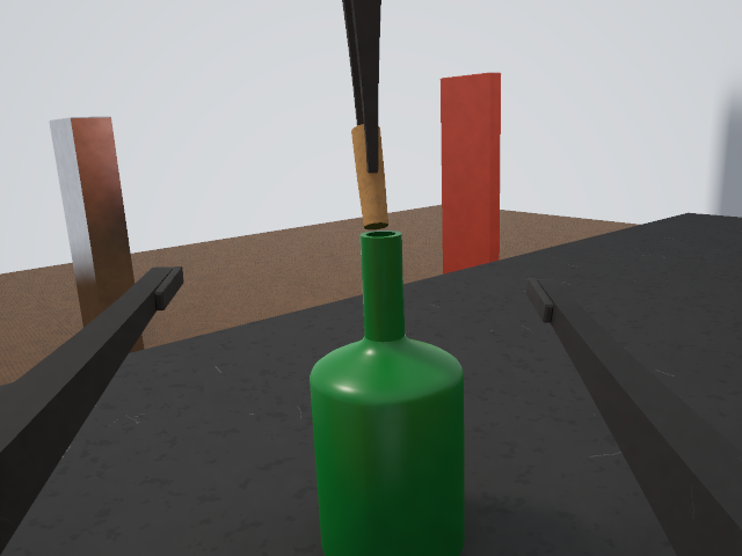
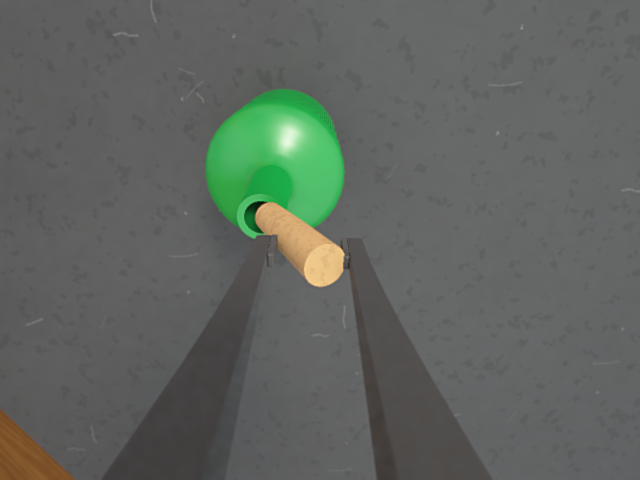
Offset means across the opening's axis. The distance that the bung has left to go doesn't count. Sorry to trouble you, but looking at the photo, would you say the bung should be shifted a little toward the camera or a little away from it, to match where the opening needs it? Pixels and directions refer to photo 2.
away

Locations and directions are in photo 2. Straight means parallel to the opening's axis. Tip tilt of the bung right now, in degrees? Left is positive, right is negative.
+24°

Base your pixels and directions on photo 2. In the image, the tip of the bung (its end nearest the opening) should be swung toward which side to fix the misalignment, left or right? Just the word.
right

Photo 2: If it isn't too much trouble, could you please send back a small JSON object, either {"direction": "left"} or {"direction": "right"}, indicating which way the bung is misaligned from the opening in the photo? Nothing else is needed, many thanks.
{"direction": "right"}

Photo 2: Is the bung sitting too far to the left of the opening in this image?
No
